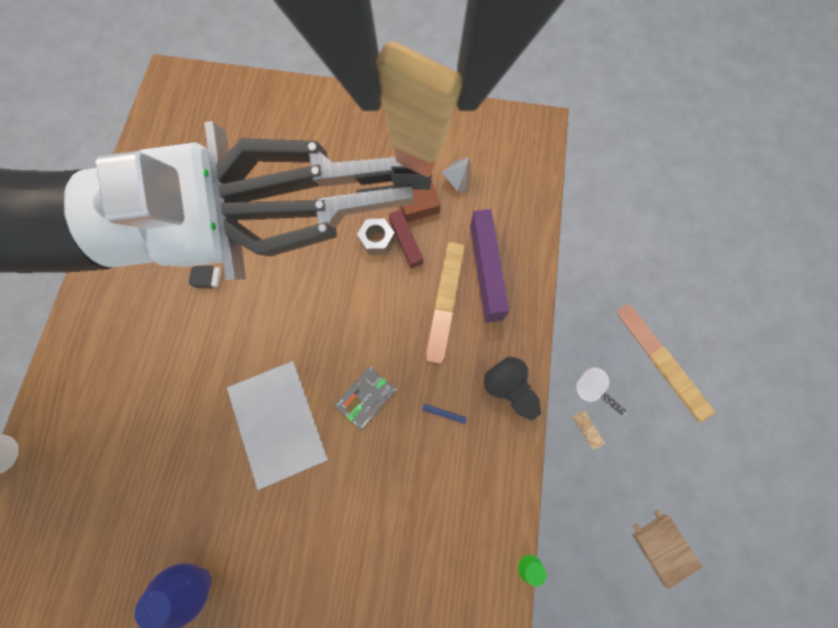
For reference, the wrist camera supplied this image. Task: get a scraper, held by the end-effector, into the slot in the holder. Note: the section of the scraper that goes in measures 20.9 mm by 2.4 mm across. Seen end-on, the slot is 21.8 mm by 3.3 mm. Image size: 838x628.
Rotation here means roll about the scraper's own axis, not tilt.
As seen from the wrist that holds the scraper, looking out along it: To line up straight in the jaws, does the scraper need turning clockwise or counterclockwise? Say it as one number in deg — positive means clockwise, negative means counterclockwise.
-24
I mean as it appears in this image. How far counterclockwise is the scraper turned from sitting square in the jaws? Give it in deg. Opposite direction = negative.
-24
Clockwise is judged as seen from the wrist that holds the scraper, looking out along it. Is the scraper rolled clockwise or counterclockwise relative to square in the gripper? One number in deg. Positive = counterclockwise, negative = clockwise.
-24
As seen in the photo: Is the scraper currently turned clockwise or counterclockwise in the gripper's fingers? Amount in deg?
Clockwise, 24°
